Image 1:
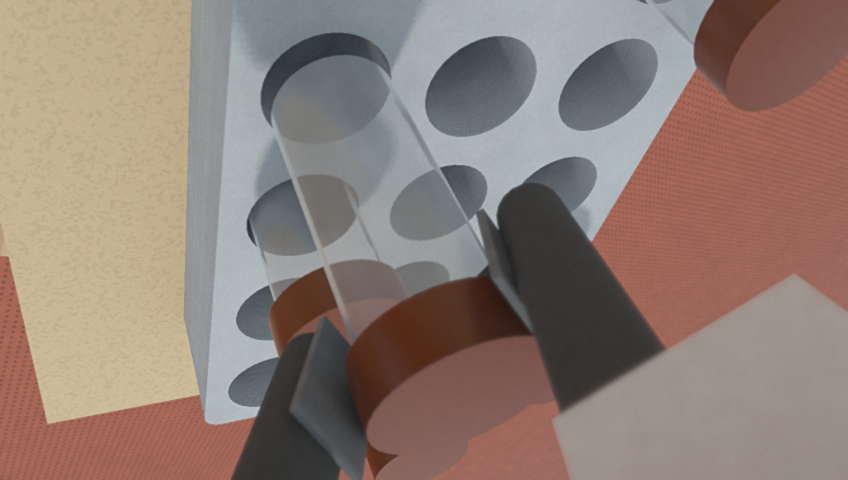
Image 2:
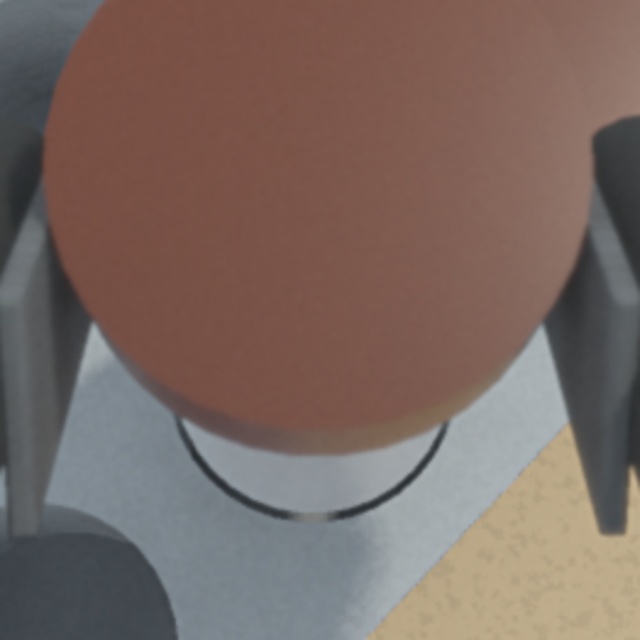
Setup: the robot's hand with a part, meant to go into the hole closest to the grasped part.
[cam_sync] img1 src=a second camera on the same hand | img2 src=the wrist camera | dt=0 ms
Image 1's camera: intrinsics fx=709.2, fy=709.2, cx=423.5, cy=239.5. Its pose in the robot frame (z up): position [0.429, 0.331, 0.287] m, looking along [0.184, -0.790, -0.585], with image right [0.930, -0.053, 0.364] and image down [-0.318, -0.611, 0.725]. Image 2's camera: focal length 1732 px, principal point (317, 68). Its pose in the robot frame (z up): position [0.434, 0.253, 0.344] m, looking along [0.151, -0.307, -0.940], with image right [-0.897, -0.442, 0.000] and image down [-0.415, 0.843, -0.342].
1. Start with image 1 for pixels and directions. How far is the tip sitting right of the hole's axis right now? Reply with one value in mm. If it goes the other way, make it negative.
-0.3
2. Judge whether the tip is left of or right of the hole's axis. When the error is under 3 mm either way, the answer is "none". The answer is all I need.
none
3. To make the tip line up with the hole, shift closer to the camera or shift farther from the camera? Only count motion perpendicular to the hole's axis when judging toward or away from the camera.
Farther
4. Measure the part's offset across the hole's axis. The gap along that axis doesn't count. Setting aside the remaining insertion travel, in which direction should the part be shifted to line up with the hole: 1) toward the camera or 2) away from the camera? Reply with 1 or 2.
2
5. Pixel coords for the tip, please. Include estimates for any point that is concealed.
(333, 106)
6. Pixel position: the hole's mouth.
(327, 91)
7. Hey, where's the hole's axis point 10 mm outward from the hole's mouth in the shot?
(340, 119)
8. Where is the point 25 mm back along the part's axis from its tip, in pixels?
(367, 182)
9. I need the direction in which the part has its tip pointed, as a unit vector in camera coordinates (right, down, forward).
[-0.36, -0.73, 0.58]
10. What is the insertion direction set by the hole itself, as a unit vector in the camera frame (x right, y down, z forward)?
[-0.36, -0.72, 0.59]
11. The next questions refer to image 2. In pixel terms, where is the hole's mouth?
(312, 372)
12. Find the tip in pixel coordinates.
(312, 372)
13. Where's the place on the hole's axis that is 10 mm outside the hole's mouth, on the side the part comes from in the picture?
(312, 355)
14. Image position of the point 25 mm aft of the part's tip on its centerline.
(314, 322)
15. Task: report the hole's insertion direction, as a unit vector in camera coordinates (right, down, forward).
[0.00, 0.34, 0.94]
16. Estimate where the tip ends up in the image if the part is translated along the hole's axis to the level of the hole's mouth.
(313, 383)
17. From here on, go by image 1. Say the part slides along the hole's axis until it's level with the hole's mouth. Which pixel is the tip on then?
(324, 89)
